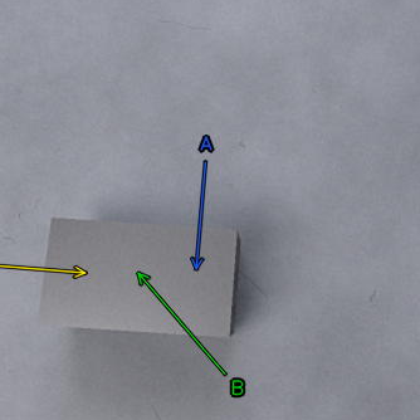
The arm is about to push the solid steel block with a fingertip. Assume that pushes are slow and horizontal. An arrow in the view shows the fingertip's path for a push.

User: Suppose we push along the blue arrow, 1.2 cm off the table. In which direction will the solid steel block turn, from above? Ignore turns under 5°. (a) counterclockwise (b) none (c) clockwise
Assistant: c
